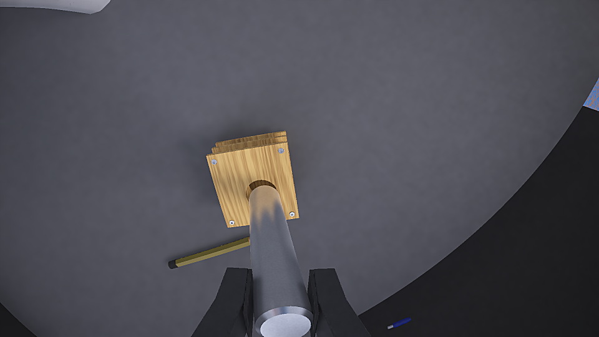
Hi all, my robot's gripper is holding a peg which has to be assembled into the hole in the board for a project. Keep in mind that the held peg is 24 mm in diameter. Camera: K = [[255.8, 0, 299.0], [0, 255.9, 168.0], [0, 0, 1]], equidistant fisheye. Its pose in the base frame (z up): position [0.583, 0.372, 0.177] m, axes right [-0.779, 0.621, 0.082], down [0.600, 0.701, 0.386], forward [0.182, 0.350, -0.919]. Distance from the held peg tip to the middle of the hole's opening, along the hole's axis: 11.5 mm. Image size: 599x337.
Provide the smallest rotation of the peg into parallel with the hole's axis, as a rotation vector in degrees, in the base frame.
[1, 7, 0]
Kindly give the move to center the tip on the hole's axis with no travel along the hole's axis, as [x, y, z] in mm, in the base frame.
[3.7, 0.2, 0.0]
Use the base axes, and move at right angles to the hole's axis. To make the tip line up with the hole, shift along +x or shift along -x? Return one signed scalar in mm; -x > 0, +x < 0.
-3.7
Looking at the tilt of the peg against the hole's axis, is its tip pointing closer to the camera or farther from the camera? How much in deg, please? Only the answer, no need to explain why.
4° farther
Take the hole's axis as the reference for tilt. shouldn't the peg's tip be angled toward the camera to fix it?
yes
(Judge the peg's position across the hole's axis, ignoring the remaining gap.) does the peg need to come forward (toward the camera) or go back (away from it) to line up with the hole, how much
back, 2.8 mm
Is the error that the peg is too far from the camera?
No
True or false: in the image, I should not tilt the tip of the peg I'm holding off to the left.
True
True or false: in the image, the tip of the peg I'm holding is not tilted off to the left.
False
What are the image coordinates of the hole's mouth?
[261, 194]
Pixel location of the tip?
[264, 198]
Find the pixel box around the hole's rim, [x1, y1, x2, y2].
[245, 179, 277, 208]
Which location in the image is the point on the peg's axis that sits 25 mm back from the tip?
[266, 214]
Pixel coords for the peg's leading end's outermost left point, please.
[251, 197]
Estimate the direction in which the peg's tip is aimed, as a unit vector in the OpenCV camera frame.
[-0.18, -0.33, 0.93]
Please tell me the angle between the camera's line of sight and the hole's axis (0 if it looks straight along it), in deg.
29
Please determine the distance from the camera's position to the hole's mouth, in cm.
21.0 cm
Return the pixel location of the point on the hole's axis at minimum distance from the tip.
[261, 201]
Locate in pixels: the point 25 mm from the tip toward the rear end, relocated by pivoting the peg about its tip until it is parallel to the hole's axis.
[263, 216]
